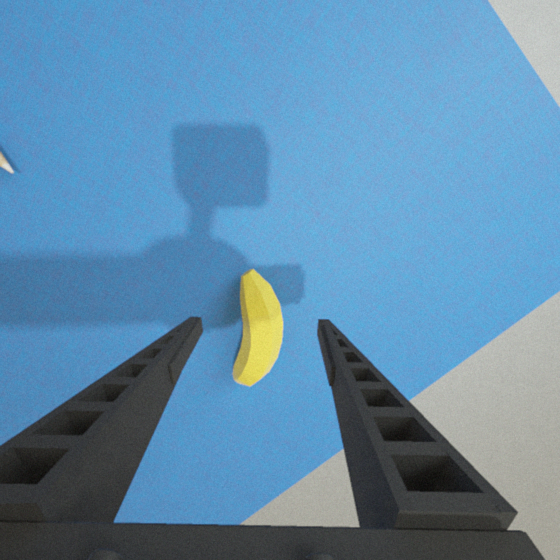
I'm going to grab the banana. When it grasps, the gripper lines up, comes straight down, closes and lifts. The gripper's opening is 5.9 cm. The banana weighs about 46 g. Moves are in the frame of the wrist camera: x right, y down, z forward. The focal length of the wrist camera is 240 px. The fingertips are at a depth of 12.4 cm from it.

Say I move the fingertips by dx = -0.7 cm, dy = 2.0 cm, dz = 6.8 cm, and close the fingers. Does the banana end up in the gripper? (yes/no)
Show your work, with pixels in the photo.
Open fingertips: (221, 334) and (295, 335)
Their height above the table: 1.0 cm
Way in: clear.
The fingers overlap it by 1.7 cm from their tips.
Width at the pads: 3.1 cm
Once gripped, the pads press on it about 5° from head-on.
Weight: about 46 g
Center of mass: (257, 337), 0.4 cm horizontally from the middle of where it's gripped
The pads can hold that.
Answer: yes

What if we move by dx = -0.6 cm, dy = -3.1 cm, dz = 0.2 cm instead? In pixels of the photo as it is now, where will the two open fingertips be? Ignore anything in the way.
(192, 263) and (305, 265)

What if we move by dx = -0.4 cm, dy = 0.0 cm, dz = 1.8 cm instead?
(205, 318) and (305, 320)

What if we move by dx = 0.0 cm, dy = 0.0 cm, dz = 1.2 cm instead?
(209, 320) and (313, 322)

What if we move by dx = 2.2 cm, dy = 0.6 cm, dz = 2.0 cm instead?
(250, 327) and (348, 329)

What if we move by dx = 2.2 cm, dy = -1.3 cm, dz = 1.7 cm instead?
(249, 296) and (350, 298)

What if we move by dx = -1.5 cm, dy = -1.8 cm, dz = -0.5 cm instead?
(167, 290) and (287, 292)
